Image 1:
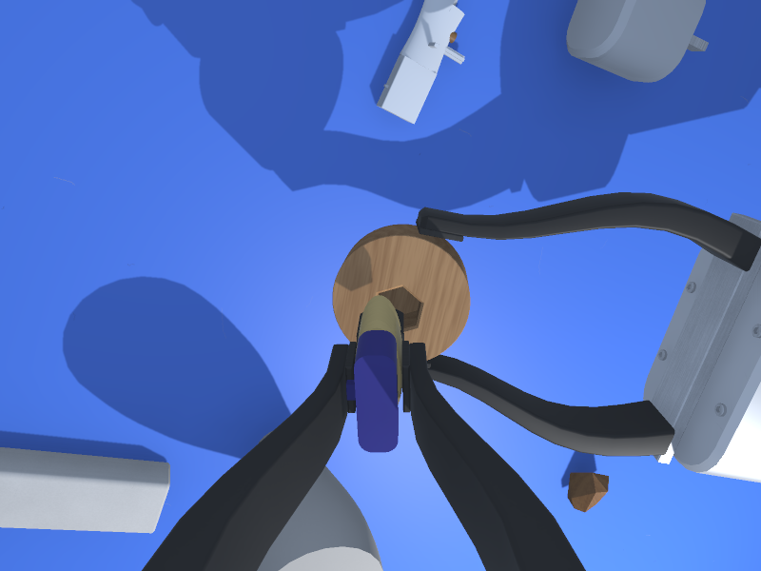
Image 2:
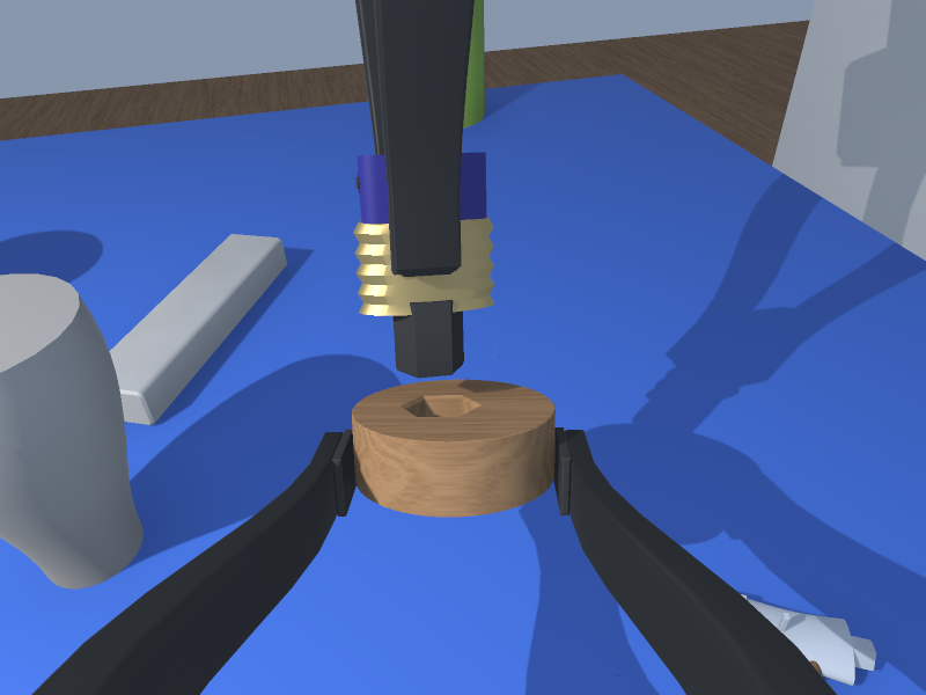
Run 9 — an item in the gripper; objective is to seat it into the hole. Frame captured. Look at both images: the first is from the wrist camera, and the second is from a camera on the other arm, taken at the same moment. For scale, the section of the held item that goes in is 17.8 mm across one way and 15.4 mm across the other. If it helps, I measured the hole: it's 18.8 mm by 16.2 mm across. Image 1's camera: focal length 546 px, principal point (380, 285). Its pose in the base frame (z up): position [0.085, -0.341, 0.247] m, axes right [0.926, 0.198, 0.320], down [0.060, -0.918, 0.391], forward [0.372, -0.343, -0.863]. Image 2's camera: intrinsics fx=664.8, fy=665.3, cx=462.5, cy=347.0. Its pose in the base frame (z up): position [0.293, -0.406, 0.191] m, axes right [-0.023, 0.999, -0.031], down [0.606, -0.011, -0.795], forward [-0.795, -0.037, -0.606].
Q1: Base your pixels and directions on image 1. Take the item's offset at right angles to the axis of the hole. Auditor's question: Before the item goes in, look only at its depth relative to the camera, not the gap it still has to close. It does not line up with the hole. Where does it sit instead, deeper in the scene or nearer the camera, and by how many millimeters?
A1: Deeper in the scene, 2.6 mm

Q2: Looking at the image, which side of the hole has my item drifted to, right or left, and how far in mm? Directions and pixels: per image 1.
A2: Left, 4.3 mm

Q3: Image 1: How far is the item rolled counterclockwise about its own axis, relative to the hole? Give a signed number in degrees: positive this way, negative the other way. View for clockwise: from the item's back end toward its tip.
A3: +13

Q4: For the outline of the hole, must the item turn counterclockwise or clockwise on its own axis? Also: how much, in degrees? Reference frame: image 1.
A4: clockwise, 13°

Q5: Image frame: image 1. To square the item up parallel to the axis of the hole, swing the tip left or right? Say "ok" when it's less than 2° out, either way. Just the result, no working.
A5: right

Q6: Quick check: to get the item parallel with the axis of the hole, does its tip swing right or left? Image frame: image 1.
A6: right

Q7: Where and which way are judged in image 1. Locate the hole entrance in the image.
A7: (397, 310)

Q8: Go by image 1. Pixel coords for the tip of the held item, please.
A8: (382, 323)

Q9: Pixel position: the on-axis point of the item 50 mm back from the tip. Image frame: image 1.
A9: (377, 399)

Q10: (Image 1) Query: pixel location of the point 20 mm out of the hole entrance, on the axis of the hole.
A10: (393, 332)

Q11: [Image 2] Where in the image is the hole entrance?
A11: (440, 405)

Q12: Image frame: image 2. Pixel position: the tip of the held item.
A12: (430, 367)

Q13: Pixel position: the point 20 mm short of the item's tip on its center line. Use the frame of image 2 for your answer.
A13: (427, 291)

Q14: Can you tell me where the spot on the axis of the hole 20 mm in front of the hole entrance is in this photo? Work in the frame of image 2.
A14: (438, 328)

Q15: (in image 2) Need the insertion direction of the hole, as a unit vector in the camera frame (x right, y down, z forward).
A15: [0.02, 0.98, 0.22]

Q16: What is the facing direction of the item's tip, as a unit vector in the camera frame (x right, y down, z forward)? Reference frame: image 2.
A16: [0.03, 0.96, 0.28]

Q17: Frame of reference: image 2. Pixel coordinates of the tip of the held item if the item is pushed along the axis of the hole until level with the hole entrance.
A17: (431, 400)

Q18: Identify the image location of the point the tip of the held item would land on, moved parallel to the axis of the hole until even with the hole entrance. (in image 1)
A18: (384, 314)

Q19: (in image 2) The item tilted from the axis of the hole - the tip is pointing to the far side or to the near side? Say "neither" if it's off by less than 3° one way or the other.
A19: far side

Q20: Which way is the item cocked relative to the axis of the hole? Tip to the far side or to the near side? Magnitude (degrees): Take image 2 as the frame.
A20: far side, 4°

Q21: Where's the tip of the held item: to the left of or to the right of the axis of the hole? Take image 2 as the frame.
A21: left

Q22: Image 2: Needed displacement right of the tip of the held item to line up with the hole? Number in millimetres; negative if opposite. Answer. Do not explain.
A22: +2.3
